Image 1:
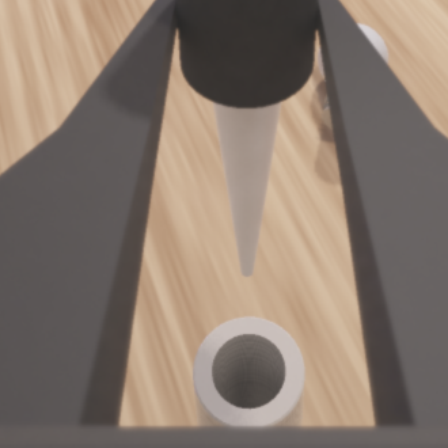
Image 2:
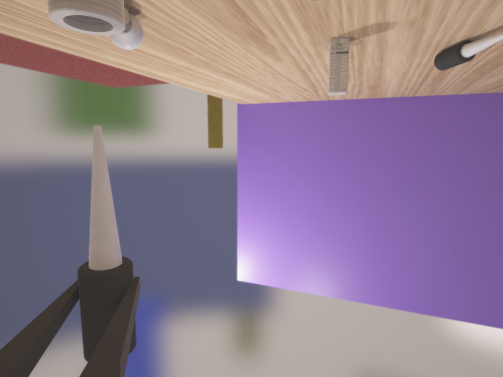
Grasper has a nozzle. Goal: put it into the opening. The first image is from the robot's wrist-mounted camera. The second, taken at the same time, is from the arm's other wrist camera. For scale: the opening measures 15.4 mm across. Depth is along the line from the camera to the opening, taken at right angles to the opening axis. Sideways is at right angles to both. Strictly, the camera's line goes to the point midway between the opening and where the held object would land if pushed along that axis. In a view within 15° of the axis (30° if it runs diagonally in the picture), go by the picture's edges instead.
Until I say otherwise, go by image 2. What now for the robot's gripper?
It's lined up and straight, so guide it straight in.

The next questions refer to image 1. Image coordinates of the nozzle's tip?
(247, 271)

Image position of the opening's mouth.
(248, 370)

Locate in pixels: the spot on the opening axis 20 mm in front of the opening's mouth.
(247, 317)

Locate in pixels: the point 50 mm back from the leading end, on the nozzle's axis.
(247, 78)

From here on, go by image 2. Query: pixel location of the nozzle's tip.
(97, 125)

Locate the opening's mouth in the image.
(88, 24)

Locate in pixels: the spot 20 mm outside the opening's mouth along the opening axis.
(93, 84)

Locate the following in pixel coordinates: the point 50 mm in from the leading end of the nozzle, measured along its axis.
(105, 255)

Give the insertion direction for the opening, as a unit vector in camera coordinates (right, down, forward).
[0.00, -0.99, -0.15]

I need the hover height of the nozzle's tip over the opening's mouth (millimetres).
34.4 mm

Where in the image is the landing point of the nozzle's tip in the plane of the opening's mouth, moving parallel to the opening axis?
(90, 25)

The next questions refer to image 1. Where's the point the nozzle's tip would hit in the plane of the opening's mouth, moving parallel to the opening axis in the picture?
(248, 365)

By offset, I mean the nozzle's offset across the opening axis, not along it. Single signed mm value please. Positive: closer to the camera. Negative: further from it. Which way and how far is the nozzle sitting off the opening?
-0.8

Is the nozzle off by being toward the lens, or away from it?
Away from the lens, 0.8 mm.

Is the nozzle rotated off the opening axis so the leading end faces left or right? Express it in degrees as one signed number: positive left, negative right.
+1
